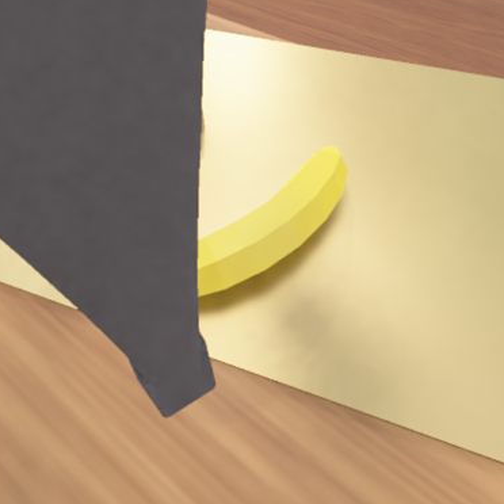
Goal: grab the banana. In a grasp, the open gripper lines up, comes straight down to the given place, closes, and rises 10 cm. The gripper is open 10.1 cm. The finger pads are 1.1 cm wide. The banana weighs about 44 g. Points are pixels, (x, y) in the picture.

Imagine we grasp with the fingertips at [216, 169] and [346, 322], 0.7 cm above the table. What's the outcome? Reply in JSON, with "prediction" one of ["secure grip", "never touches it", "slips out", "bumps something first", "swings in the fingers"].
{"prediction": "secure grip"}
